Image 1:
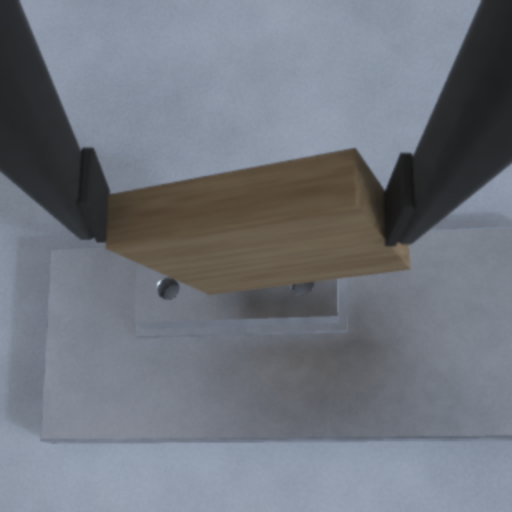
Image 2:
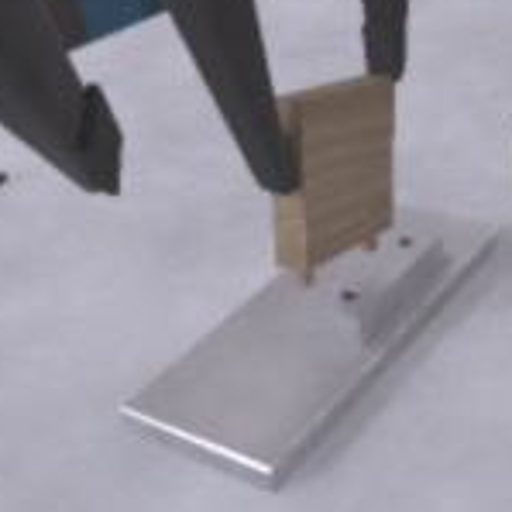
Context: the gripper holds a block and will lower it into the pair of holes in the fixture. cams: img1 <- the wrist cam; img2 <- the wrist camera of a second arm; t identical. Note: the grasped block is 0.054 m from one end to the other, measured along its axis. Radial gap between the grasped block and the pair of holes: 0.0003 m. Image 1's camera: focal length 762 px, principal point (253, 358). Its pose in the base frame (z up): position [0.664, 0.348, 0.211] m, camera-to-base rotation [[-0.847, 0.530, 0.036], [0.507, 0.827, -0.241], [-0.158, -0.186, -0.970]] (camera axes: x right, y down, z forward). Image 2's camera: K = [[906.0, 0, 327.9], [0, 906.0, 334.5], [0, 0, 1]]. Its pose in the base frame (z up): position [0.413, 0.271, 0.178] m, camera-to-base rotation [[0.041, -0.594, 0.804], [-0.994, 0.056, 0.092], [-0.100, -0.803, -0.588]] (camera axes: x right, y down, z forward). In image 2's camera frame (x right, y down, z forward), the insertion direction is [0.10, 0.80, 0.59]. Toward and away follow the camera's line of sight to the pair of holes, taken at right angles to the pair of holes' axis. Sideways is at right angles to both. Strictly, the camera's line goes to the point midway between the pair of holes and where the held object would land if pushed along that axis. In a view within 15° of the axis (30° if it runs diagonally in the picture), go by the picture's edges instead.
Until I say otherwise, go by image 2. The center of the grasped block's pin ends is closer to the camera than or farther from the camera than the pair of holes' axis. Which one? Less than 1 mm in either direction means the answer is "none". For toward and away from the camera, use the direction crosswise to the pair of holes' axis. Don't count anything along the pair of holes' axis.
Closer
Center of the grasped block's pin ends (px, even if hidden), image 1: (312, 267)
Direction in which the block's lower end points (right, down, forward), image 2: [0.03, 0.92, 0.40]
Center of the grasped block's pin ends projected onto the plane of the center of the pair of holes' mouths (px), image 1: (316, 282)
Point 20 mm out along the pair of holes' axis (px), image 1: (218, 262)
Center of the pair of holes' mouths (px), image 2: (378, 267)
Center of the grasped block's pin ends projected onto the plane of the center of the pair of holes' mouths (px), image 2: (342, 302)
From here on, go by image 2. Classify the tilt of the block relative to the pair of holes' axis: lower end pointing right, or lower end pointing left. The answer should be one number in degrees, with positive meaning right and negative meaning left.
-4.3
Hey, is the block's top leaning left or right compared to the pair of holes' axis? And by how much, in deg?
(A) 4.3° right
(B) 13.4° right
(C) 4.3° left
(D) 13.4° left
A
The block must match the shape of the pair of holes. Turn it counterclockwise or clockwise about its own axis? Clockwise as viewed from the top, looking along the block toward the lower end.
Clockwise
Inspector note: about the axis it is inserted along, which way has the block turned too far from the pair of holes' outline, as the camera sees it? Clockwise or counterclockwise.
counterclockwise
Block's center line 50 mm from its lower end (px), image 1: (230, 206)
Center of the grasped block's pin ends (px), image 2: (338, 267)
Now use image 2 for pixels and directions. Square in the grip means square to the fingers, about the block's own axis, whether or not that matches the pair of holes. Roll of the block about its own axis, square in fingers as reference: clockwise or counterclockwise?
Counterclockwise
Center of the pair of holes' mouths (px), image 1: (234, 285)
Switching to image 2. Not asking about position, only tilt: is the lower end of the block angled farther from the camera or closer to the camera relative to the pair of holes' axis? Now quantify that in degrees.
Closer, 12.7°
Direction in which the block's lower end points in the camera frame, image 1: [0.37, 0.11, 0.92]
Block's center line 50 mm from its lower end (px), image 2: (335, 99)
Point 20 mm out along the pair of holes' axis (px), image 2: (374, 213)
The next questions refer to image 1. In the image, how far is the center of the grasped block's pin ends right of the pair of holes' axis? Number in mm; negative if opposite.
20.0
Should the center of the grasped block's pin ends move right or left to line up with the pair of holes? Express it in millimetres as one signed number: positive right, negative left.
-20.0
